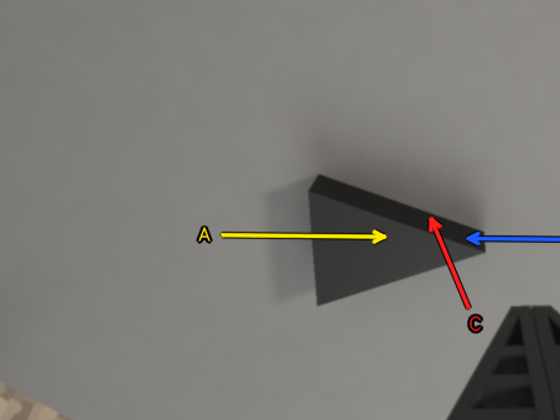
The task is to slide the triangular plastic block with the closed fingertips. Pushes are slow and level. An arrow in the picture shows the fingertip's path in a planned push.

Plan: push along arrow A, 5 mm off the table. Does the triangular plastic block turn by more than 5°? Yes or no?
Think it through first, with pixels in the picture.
The push goes from [222, 235] to [384, 236].
In the picture, it goes mostly right.
The center of mass is at [373, 240]. Projected to the push's height, it's at [374, 236].
The push's line passes through the center of mass.
Pushing right, through the center of mass, slides it with almost no turn.
Answer: No
